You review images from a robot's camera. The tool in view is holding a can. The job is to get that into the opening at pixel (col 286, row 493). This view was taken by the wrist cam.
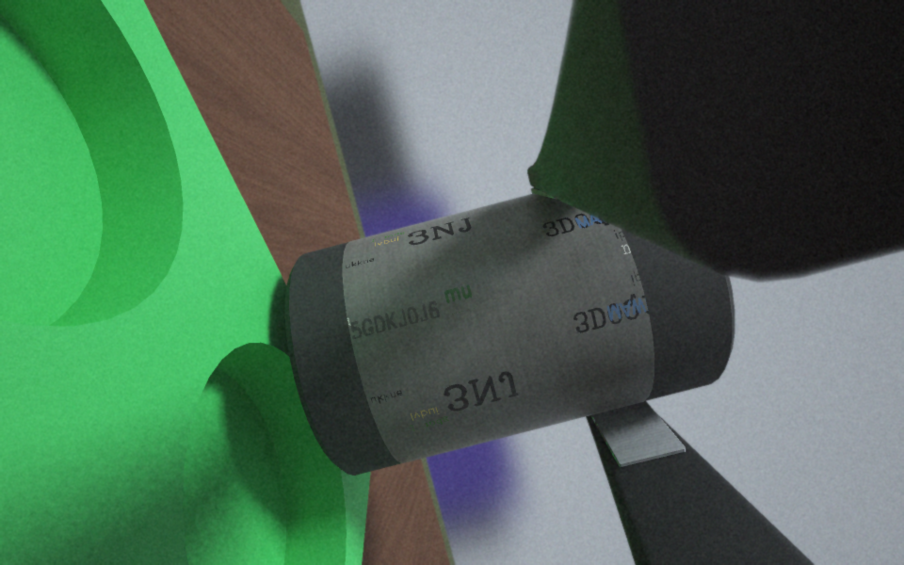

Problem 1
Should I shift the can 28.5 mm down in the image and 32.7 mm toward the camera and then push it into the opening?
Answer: Not yet. Swing the can's rear end 3° toward the camera, pivoting on its leading end. Then make that move, and slide it straight in.
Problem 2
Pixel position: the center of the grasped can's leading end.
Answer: [330, 362]
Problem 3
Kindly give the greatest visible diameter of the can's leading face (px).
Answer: 212 px
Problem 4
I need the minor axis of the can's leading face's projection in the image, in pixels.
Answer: 64 px
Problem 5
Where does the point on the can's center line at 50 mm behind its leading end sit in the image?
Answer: [495, 319]
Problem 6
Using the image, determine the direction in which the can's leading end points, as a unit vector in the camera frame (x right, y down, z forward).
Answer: [-0.97, 0.25, 0.01]
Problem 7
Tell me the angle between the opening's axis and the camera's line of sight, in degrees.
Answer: 64°
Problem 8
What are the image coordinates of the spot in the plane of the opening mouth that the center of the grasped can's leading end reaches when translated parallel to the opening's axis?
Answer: [318, 365]
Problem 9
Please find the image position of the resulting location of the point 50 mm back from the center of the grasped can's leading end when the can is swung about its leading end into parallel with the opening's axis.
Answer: [495, 318]
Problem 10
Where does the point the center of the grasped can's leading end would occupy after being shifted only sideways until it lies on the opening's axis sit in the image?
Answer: [302, 489]
